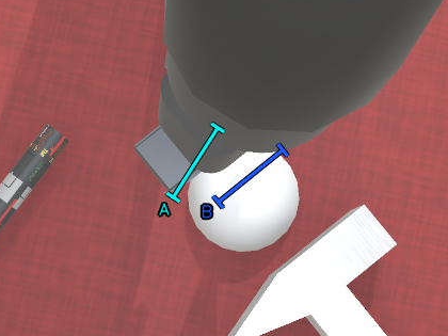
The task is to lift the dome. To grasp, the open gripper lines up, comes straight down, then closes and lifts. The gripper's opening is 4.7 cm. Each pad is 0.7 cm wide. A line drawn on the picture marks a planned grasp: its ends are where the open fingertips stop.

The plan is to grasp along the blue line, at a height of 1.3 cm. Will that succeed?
No
